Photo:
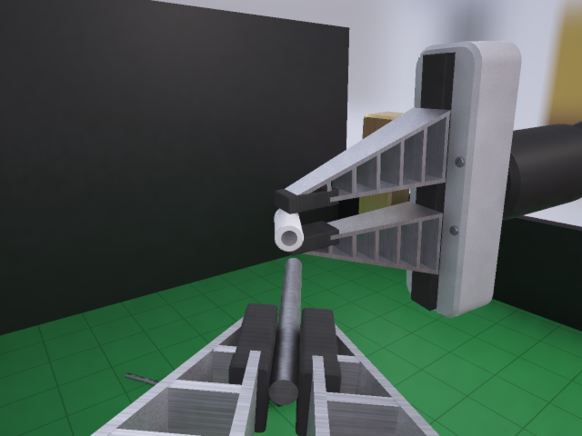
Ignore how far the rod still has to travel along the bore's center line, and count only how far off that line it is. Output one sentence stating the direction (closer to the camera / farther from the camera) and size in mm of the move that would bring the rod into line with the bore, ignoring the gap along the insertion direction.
Move it 3.9 mm closer to the camera.
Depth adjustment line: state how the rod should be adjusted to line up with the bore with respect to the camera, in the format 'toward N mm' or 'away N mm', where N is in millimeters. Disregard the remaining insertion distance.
toward 3.9 mm
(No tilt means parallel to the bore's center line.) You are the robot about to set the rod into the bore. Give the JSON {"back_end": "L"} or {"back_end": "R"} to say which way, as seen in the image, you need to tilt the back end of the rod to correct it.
{"back_end": "R"}
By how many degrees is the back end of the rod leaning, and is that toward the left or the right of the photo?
4.5°, toward the left.
